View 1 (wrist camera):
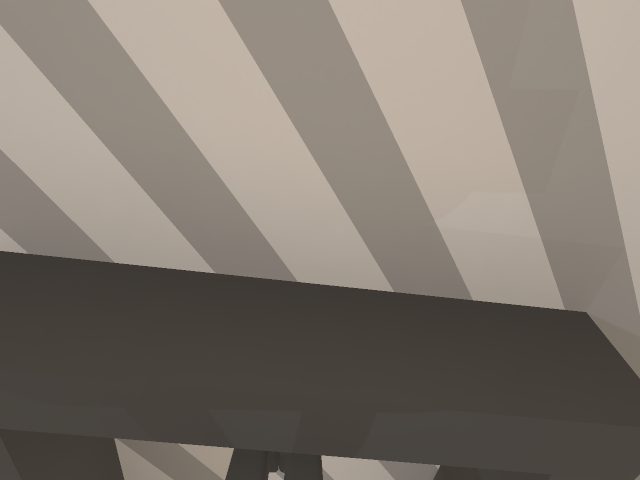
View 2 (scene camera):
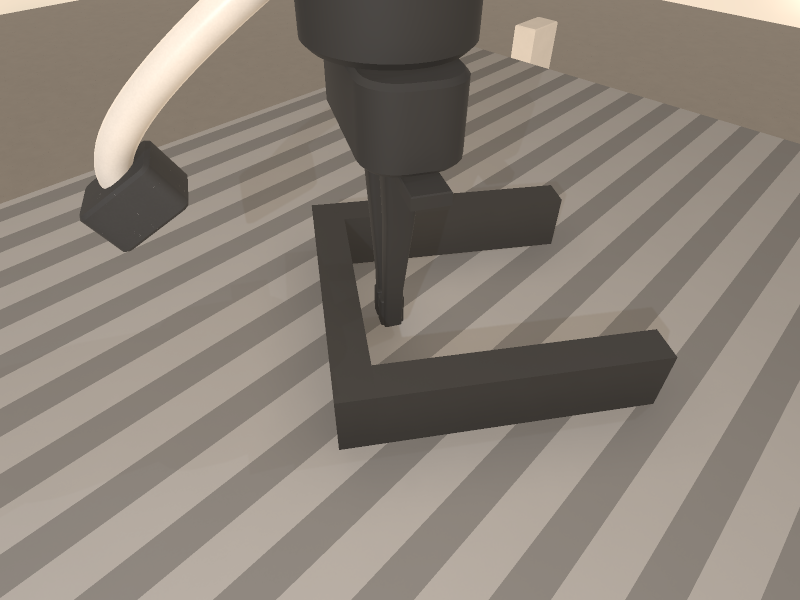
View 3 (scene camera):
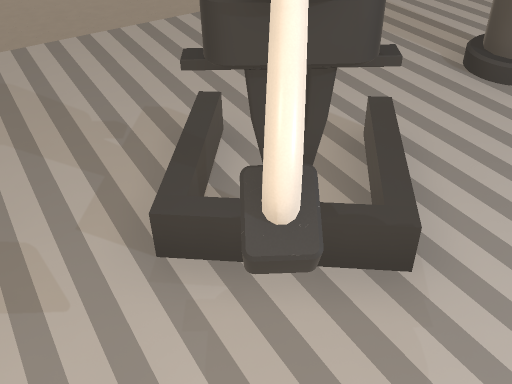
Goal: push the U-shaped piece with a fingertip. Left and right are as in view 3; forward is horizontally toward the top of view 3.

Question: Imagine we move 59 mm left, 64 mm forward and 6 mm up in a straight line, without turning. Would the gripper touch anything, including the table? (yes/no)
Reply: yes
